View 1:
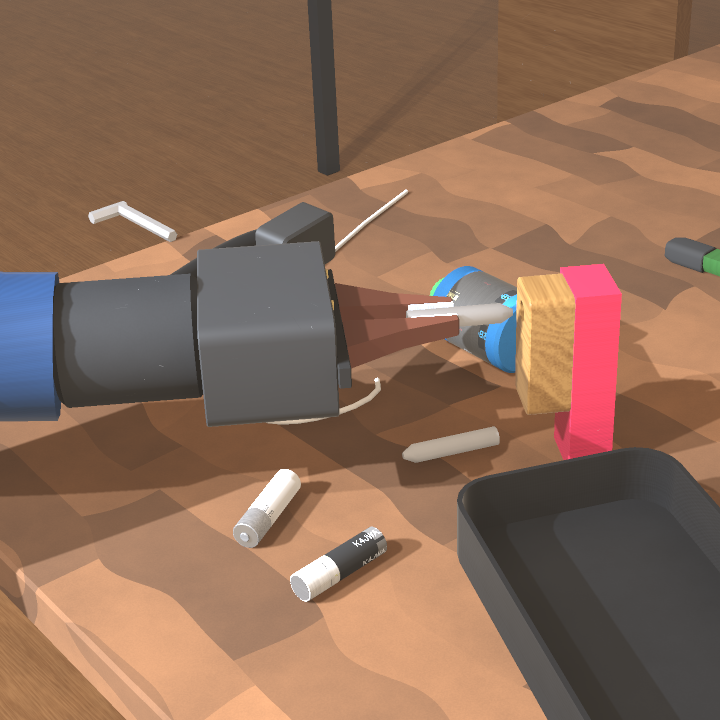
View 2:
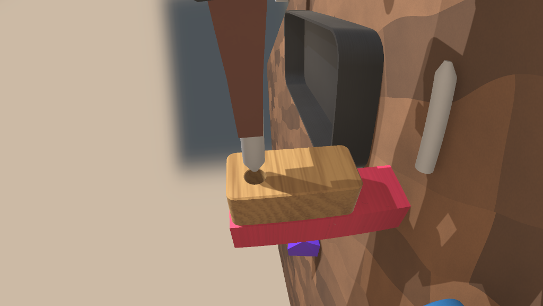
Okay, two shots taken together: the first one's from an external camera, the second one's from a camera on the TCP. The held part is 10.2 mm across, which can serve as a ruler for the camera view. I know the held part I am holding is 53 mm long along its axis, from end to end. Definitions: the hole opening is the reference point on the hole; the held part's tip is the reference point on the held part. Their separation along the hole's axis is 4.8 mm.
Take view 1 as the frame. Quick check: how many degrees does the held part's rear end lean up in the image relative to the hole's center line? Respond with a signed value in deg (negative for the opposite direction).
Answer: 0
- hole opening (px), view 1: (521, 311)
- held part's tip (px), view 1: (512, 312)
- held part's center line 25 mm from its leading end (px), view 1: (463, 316)
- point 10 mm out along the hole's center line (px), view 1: (502, 312)
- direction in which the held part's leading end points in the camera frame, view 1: [0.99, -0.09, 0.07]
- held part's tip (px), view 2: (254, 169)
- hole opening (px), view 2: (255, 176)
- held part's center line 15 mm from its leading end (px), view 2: (252, 145)
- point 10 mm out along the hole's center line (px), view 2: (254, 161)
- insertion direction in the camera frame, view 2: [0.01, 0.73, 0.68]
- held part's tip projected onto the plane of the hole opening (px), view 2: (255, 175)
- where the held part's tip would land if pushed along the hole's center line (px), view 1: (521, 311)
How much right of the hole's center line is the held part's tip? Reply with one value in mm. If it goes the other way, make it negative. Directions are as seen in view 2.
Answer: 0.0
